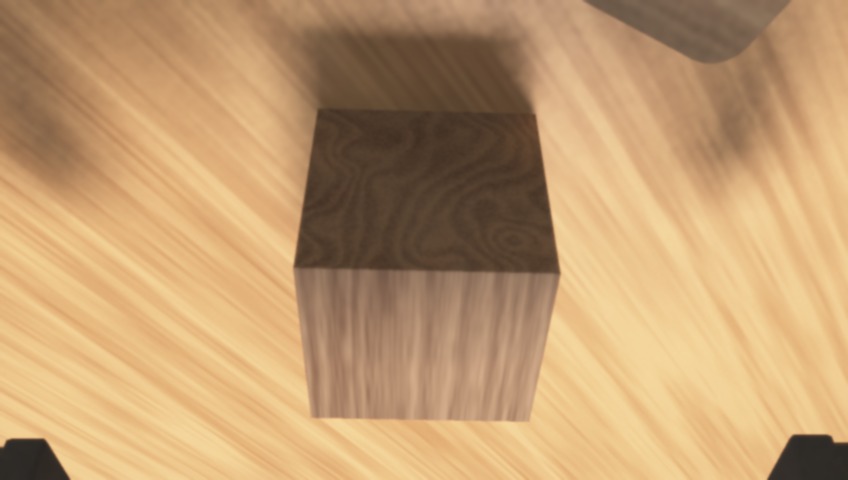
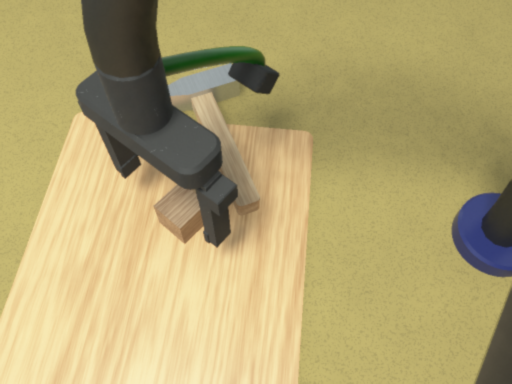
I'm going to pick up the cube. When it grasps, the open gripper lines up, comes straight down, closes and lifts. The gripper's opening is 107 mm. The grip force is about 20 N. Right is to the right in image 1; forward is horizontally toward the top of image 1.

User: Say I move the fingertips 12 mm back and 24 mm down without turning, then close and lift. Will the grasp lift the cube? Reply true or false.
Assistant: true
